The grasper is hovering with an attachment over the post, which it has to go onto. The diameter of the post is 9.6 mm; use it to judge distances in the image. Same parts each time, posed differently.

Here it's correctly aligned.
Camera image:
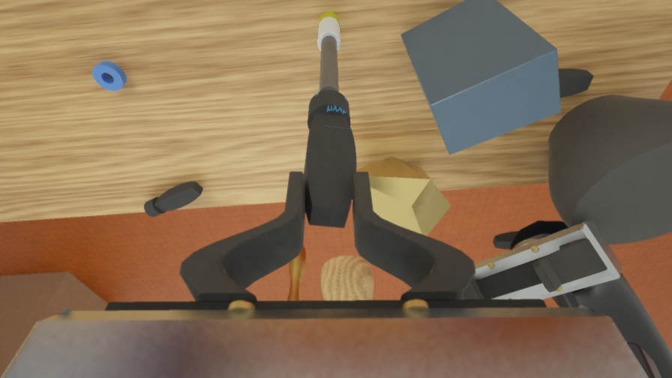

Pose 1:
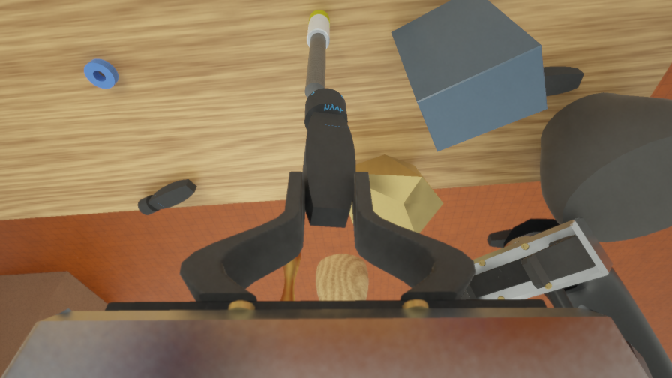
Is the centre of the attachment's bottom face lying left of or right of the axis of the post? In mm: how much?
Right, 5.1 mm
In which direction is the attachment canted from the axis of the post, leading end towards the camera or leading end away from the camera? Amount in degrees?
Towards, 1°
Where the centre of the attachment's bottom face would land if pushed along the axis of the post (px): (325, 92)
